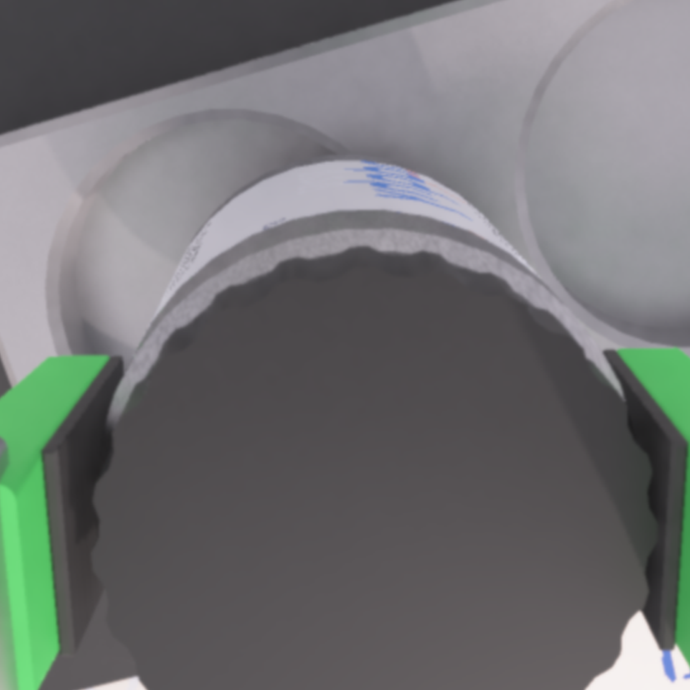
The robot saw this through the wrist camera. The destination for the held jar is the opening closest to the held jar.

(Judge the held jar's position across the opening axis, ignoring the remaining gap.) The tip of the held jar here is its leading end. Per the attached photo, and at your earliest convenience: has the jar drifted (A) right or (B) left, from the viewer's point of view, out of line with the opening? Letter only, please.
A
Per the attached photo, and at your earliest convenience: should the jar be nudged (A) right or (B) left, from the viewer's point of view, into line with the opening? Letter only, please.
B
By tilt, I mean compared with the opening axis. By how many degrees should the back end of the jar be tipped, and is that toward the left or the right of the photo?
2°, toward the left.
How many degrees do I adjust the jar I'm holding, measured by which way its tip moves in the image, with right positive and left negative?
2°
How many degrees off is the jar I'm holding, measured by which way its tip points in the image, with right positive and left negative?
-2°
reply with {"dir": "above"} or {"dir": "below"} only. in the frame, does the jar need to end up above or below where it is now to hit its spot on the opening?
{"dir": "above"}
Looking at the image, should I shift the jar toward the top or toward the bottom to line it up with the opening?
Shift it toward the top of the image.
